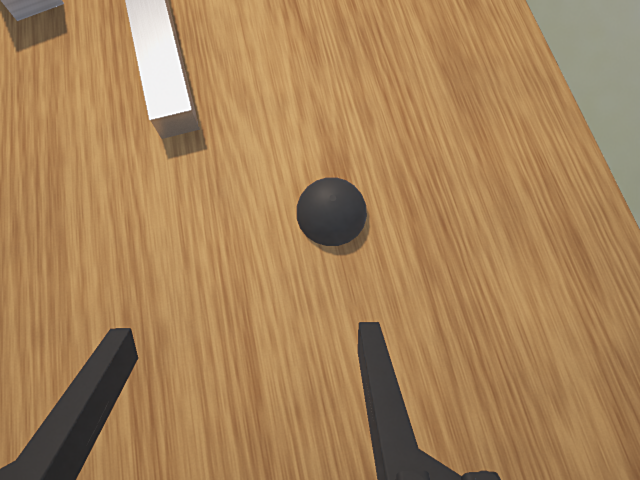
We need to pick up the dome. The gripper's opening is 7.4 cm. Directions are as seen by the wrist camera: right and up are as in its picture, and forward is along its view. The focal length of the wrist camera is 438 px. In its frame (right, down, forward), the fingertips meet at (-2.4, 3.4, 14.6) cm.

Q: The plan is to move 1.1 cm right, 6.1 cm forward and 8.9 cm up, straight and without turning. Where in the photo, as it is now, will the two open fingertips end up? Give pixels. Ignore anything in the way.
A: (212, 123) and (369, 120)

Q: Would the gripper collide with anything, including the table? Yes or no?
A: No

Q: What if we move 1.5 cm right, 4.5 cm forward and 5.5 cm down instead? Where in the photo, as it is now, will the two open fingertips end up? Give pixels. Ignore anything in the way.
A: (212, 445) and (382, 440)

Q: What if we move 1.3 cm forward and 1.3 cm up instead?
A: (150, 299) and (354, 294)
